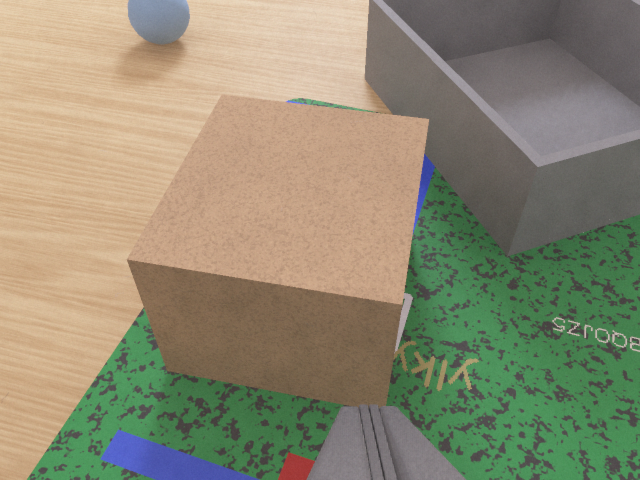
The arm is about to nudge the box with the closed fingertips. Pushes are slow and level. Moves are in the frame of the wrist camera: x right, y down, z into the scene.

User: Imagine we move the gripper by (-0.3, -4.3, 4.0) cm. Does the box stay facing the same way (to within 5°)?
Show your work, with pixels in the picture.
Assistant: The push goes from (368, 432) to (344, 232).
In the picture, it goes mostly up.
The center of mass is at (298, 244). Projected to the push's height, it's at (297, 211).
The push's line passes right of the center of mass.
Pushing up, right of the center of mass, turns it counterclockwise.
Answer: No

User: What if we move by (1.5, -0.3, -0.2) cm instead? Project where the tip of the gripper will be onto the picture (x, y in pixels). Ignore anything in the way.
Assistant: (443, 423)

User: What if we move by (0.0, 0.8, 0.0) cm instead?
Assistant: (368, 471)
